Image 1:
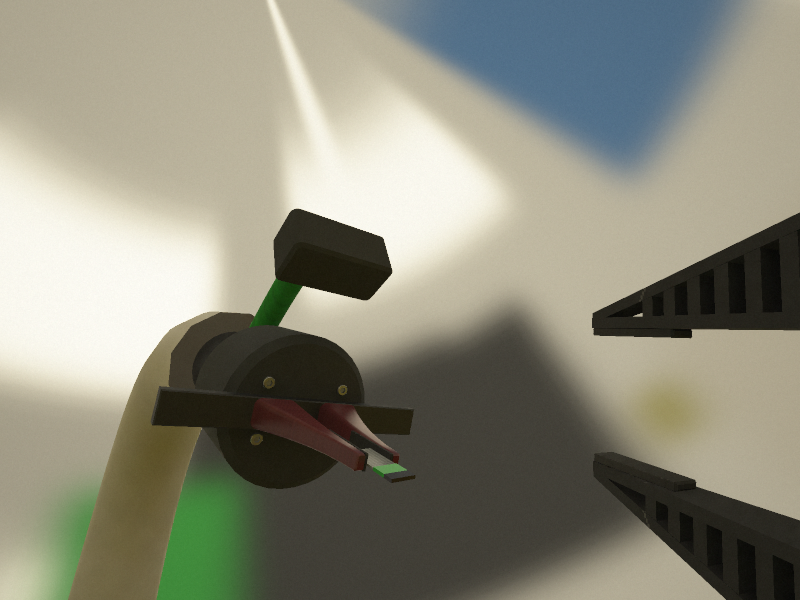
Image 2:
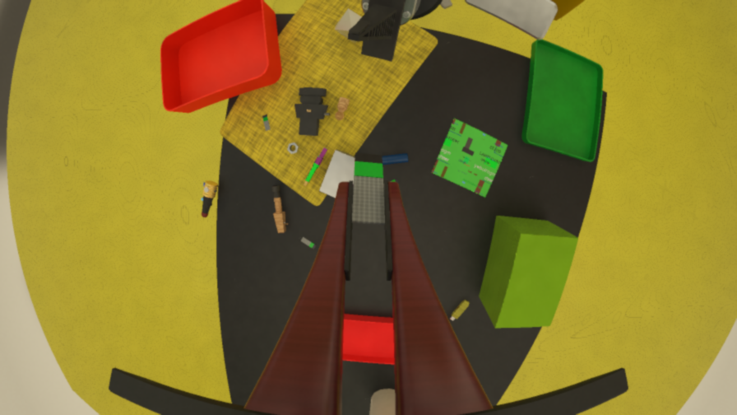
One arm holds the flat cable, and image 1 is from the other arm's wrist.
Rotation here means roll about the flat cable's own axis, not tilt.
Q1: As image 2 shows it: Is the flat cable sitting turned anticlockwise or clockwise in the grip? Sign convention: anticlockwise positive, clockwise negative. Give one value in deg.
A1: -7
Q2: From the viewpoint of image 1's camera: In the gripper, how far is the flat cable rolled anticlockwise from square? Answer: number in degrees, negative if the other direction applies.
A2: 7
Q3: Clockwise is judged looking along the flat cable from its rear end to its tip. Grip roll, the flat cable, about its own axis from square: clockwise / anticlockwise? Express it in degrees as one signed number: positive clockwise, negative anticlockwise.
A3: 7
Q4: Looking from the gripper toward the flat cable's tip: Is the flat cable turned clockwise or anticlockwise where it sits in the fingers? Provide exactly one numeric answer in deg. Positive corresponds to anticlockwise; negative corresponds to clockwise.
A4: -7
